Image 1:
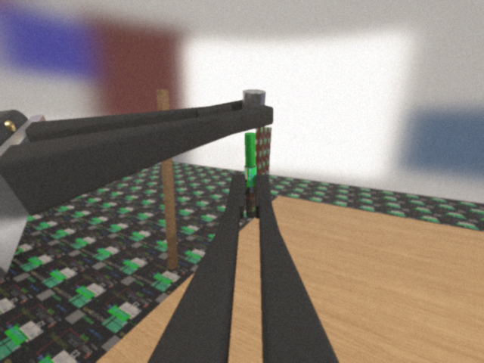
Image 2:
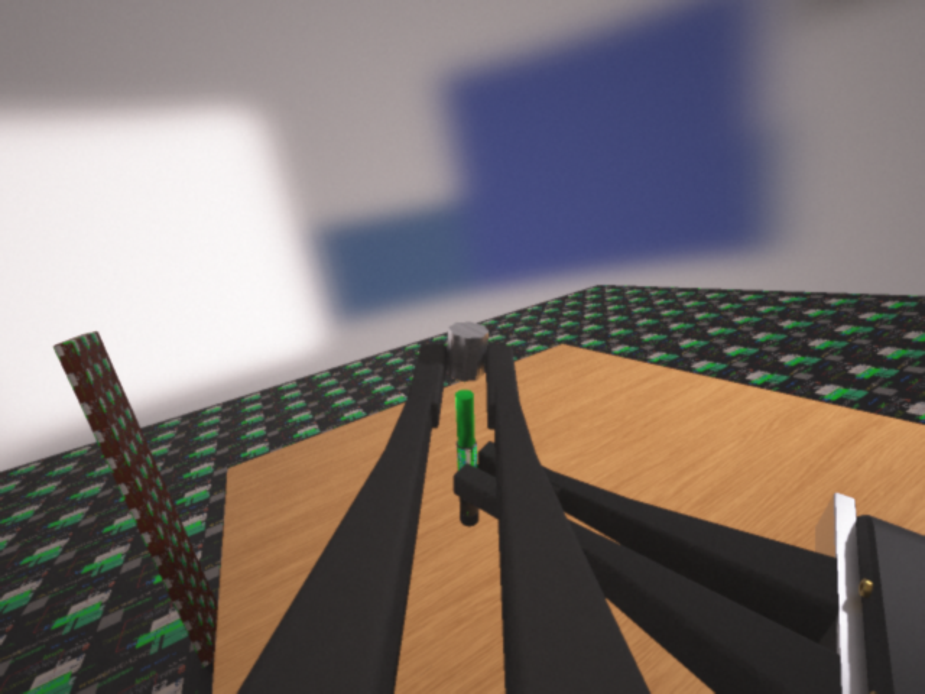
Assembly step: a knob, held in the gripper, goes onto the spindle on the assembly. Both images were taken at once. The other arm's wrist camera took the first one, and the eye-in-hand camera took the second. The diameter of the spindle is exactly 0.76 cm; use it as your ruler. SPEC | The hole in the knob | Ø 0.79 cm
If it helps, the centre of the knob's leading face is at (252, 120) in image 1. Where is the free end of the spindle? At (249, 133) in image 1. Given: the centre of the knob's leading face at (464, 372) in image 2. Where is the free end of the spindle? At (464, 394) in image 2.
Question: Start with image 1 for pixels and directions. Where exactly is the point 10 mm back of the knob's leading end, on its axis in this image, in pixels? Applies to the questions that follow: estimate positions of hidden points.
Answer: (253, 105)

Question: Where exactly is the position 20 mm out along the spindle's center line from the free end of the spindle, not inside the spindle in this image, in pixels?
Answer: (248, 103)

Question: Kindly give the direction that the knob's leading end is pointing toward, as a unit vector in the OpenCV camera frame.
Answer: [-0.02, 0.83, 0.55]

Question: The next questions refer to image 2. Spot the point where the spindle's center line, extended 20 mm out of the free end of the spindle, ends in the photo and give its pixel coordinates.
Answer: (462, 350)

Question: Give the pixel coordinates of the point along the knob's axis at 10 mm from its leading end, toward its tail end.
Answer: (466, 350)

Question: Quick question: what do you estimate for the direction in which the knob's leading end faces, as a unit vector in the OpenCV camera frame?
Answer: [-0.07, 0.89, 0.44]

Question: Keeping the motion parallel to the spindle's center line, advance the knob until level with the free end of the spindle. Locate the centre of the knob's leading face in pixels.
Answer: (465, 390)

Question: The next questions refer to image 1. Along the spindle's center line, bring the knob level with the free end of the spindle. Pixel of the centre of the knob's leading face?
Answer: (253, 132)

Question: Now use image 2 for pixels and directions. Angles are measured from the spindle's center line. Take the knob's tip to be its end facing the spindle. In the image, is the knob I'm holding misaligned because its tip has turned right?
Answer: No

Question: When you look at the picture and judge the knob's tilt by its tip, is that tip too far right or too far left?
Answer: The tip is too far left.

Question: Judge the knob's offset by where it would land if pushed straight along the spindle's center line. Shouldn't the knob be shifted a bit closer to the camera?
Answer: Yes

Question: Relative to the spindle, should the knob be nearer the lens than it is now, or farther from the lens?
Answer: Nearer
